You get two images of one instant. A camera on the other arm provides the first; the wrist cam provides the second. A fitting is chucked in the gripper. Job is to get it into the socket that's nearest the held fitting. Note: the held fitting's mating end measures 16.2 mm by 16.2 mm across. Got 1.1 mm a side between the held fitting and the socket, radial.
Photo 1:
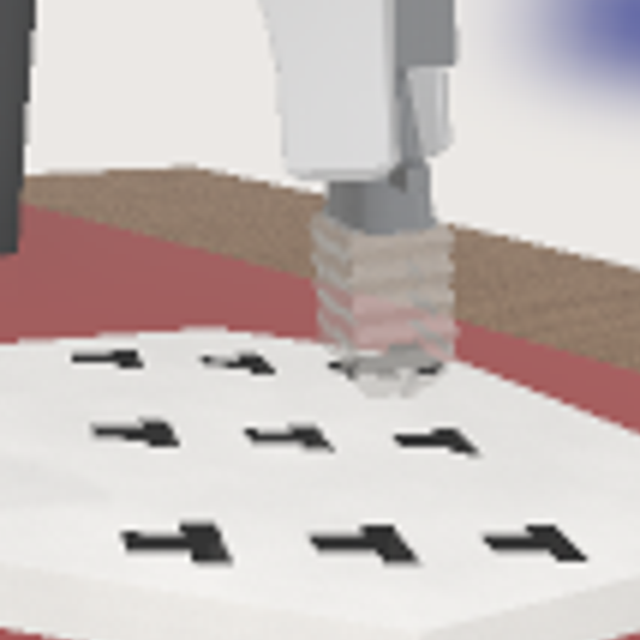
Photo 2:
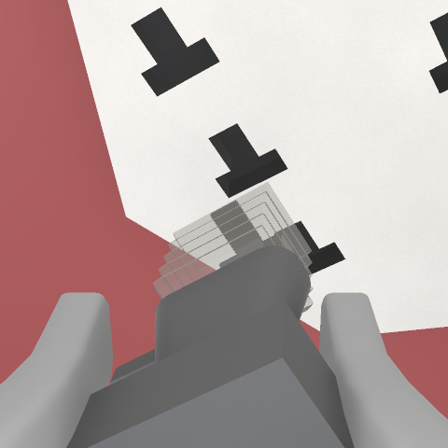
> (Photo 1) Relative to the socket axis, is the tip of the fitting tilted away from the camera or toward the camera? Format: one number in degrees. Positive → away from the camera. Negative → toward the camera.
3
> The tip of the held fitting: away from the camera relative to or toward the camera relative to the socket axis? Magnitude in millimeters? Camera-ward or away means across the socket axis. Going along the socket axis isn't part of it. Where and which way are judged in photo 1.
0.7 mm away
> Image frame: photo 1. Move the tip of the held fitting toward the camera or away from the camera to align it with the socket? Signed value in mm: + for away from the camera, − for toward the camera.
-0.7
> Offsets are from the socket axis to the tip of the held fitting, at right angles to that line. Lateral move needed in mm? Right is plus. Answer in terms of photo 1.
-1.8 mm
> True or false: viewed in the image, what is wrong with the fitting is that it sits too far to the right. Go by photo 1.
True
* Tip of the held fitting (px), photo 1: (388,394)
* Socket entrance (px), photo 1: (359,543)
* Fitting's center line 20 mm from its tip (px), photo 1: (382,285)
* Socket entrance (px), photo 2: (240,157)
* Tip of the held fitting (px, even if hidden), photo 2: (244,225)
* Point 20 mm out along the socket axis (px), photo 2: (240,198)
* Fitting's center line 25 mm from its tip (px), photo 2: (234,281)
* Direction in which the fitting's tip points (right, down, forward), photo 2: [0.07, -0.36, 0.93]
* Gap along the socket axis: 28.7 mm
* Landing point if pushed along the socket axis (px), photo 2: (244,163)
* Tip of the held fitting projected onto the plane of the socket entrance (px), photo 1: (369,543)
